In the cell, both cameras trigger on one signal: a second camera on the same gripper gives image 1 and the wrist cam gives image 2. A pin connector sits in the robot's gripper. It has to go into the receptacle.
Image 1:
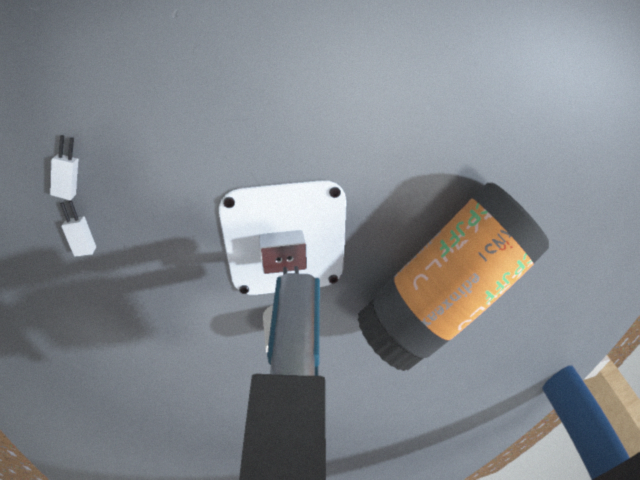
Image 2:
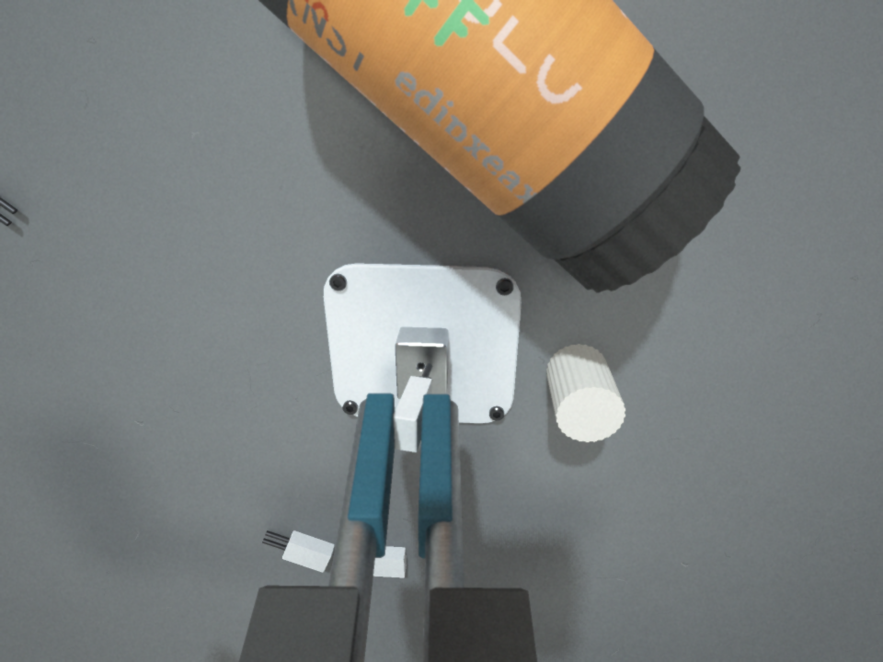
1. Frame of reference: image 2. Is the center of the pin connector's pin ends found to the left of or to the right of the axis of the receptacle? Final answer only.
Right
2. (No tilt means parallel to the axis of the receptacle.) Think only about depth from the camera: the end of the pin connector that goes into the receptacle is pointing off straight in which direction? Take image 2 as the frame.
Toward the camera
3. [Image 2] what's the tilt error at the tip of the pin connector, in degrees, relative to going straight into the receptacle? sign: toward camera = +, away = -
+4°
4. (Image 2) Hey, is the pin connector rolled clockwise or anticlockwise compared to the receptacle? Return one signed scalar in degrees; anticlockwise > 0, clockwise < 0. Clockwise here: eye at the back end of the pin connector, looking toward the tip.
-1
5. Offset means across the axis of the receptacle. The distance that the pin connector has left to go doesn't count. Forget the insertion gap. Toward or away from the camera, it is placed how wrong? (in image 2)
Too much toward the camera
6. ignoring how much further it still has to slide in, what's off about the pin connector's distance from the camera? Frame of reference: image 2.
it's too close
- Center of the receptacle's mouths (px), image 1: (284, 259)
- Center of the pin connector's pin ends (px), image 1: (290, 268)
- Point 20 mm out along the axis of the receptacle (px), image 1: (289, 288)
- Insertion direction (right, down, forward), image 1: [-0.18, -0.56, 0.81]
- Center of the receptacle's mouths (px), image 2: (421, 373)
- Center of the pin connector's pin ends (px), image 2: (429, 372)
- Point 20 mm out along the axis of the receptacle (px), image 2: (413, 412)
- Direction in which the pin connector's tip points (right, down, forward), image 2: [0.20, -0.49, 0.85]
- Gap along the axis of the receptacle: 3.2 mm
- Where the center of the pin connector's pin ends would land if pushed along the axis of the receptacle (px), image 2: (430, 367)
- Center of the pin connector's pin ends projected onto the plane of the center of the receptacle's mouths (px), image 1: (289, 263)
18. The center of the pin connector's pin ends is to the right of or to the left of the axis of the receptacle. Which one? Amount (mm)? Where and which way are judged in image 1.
Right, 2.2 mm
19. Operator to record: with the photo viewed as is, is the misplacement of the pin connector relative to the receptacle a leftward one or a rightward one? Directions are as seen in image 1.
Rightward
